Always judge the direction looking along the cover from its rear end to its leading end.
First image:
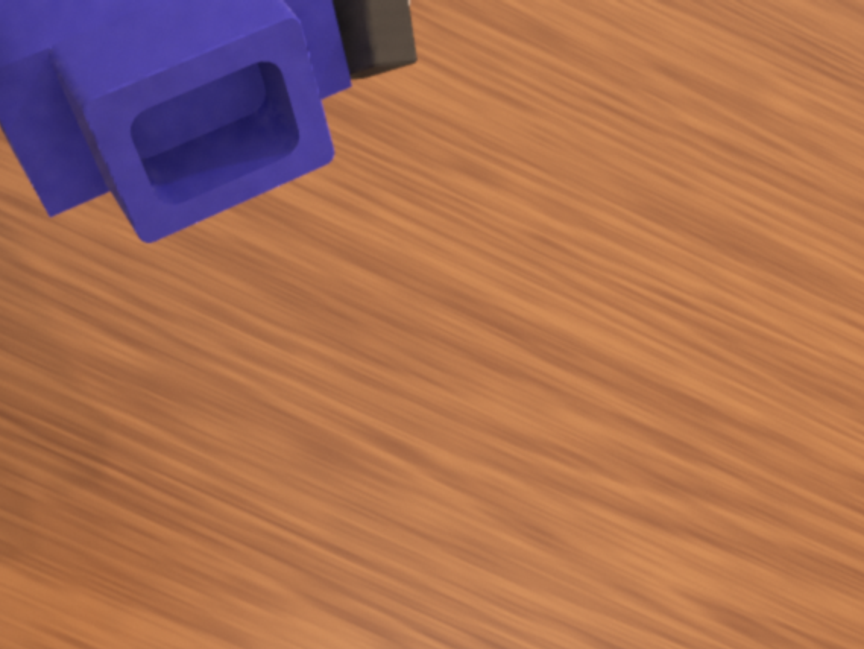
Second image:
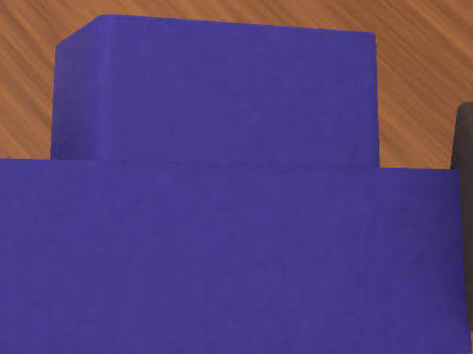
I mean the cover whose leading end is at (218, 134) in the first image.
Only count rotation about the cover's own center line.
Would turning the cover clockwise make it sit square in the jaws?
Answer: No
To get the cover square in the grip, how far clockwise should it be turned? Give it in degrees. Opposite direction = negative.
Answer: -19
